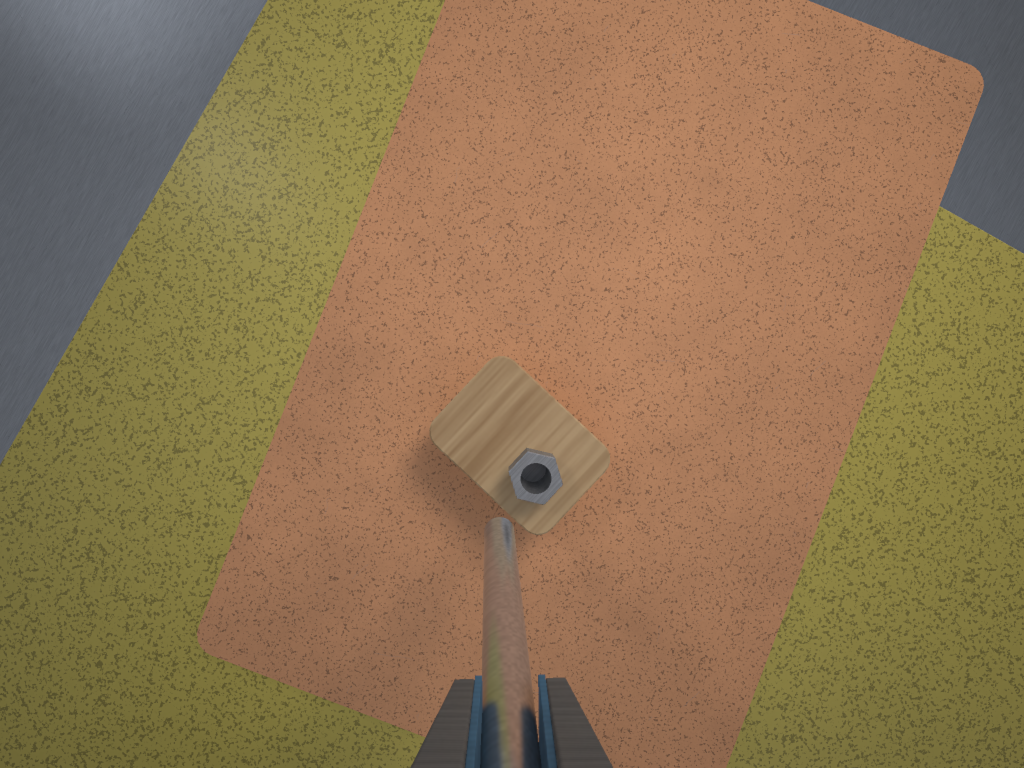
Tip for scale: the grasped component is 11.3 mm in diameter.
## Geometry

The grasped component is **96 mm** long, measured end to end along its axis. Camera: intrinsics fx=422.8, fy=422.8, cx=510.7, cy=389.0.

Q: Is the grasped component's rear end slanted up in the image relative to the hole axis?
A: No

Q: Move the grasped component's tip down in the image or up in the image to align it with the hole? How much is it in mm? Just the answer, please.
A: Up, 17.2 mm

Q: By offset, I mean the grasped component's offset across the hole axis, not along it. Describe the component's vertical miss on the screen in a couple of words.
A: Too far down
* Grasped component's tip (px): (499, 530)
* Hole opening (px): (536, 478)
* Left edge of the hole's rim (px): (520, 478)
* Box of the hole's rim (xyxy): [520, 463, 551, 493]
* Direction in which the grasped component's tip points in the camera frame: [-0.05, -0.20, 0.98]
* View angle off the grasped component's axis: 30°

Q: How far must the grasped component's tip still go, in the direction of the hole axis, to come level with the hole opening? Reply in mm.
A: Hard to tell when looking along the axis: about 3 to 21 mm. A look from the side would settle it.
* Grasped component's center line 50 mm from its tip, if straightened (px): (495, 593)
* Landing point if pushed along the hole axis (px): (499, 520)
